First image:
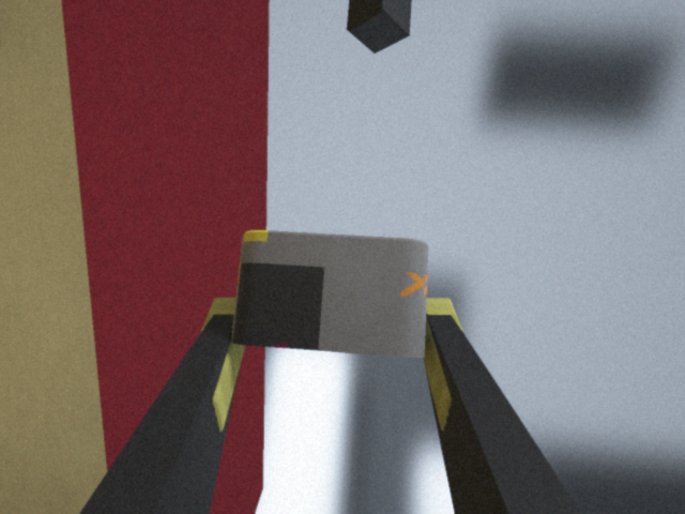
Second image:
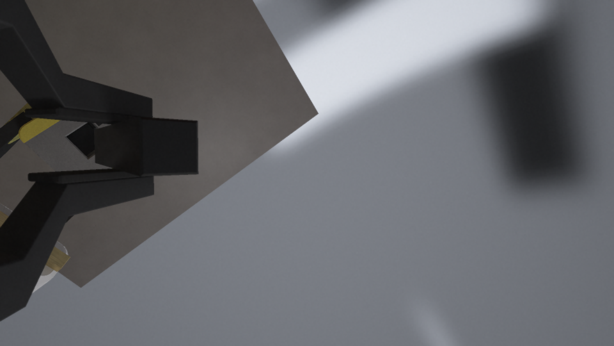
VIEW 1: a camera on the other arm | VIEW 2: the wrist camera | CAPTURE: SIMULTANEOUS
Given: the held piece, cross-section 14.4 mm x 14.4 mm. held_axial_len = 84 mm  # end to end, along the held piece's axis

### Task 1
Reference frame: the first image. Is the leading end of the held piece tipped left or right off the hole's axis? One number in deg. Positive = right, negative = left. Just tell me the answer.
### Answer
-0.8

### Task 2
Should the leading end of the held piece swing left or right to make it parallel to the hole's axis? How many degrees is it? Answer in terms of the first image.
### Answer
right, 0.8 deg
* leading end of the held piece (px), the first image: [377, 34]
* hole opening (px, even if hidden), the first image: [345, 251]
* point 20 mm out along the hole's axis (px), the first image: [350, 186]
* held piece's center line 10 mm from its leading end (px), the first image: [380, 7]
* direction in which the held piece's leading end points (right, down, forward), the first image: [-0.08, 0.98, -0.16]
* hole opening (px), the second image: [89, 139]
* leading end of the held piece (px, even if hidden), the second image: [113, 146]
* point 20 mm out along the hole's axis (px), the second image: [92, 138]
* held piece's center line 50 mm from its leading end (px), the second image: [139, 146]
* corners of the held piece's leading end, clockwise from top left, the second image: [95, 131], [129, 132], [129, 161], [96, 161]
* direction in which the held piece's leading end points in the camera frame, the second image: [-0.63, -0.06, 0.77]
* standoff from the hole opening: 0.0707 m
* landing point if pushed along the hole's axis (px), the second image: [96, 146]
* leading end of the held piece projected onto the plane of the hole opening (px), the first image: [364, 252]
